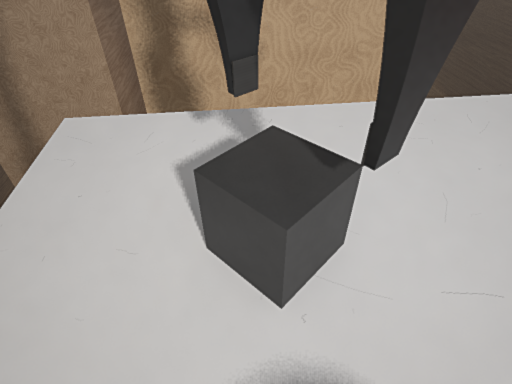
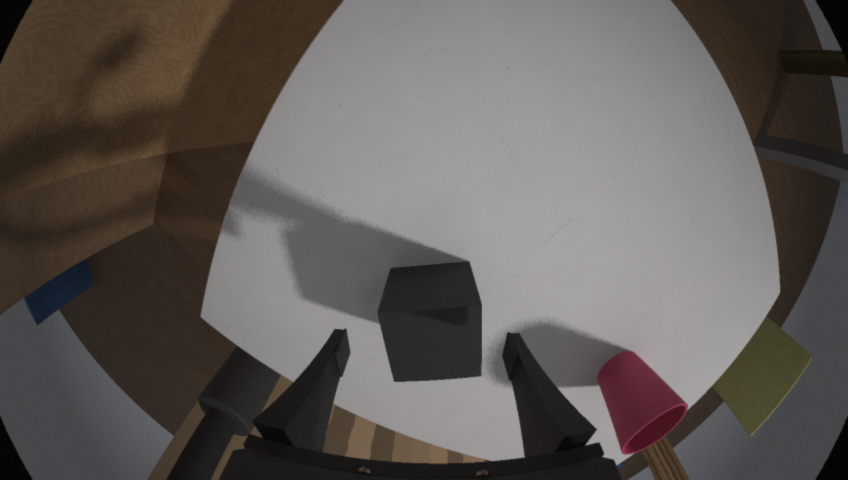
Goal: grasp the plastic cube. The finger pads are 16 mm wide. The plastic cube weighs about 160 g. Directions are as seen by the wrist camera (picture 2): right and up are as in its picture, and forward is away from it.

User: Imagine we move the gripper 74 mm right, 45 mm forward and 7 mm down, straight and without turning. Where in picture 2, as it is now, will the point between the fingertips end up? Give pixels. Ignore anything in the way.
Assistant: (533, 326)

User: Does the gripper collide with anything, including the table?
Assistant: Yes.

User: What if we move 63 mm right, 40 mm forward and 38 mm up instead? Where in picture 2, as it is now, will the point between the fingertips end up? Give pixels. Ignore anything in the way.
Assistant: (523, 262)

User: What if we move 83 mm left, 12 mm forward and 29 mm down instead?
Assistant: (289, 374)

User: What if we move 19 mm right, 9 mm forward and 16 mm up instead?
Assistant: (462, 309)

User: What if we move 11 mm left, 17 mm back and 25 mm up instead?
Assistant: (401, 303)
